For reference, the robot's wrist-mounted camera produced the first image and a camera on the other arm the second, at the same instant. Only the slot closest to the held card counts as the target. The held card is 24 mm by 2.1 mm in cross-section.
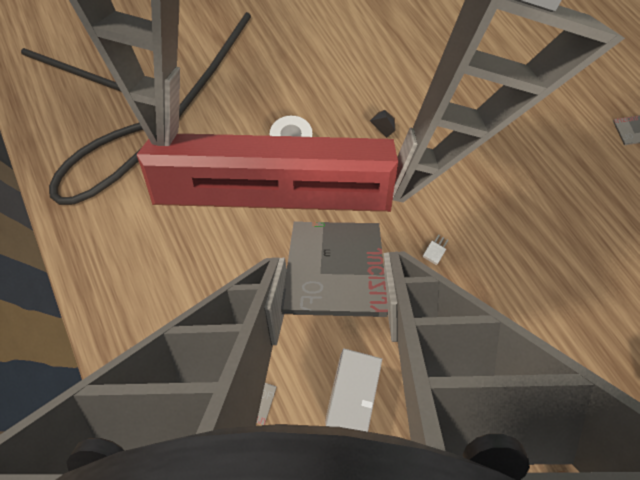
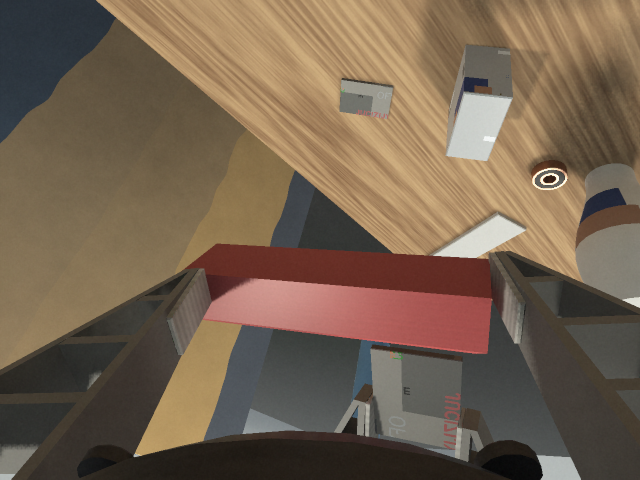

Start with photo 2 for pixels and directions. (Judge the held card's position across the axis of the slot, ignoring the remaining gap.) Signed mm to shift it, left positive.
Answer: 1 mm
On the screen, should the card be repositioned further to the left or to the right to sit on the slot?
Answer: It should be repositioned further to the left.
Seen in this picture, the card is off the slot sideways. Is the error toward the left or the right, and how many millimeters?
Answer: Toward the right, 1 mm
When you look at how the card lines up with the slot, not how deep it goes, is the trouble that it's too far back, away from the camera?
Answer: Yes
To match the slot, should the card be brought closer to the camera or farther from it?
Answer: Closer
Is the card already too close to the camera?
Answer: No
